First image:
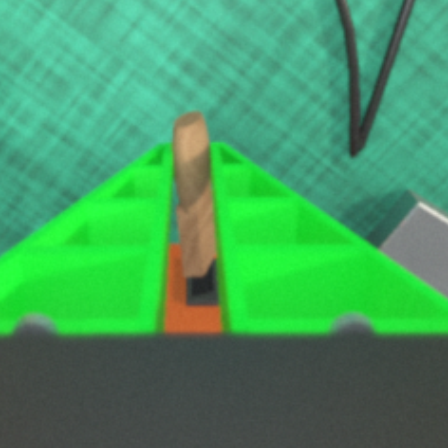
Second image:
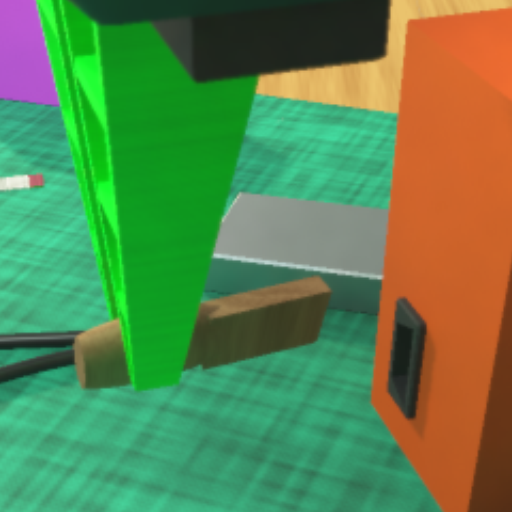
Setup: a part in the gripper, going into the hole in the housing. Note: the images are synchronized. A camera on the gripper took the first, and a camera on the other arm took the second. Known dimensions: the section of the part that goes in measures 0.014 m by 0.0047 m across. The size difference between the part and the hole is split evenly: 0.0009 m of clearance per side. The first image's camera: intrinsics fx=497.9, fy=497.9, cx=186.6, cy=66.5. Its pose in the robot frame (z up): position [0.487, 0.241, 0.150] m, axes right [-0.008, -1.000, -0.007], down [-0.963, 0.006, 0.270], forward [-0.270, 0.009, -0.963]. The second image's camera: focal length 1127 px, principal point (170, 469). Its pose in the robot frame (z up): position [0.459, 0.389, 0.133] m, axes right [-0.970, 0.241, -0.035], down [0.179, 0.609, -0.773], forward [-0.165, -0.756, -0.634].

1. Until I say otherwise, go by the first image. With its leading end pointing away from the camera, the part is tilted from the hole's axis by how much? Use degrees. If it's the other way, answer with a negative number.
-1
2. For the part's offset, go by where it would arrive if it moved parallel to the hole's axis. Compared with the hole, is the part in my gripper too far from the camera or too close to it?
It's too close to the camera.
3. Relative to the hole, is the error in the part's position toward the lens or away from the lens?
Toward the lens
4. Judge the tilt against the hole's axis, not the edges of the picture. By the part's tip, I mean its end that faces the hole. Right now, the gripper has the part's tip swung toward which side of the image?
Right
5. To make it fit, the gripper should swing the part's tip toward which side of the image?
Left
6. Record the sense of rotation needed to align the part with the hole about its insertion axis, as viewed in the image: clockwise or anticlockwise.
anticlockwise
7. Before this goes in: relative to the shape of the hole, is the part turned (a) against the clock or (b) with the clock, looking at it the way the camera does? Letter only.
b
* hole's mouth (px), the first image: (202, 277)
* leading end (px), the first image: (202, 262)
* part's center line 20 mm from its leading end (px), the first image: (195, 195)
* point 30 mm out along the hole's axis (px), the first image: (202, 189)
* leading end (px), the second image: (319, 306)
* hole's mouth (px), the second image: (401, 360)
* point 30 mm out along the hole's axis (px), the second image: (236, 388)
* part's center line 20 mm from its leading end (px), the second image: (205, 333)
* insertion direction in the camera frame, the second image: [0.97, -0.18, 0.16]
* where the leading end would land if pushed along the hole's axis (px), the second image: (410, 291)
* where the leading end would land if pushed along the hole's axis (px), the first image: (202, 312)
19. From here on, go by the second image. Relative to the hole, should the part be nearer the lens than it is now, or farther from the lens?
Farther
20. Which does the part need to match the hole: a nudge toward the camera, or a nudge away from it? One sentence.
It needs a nudge away from the camera.
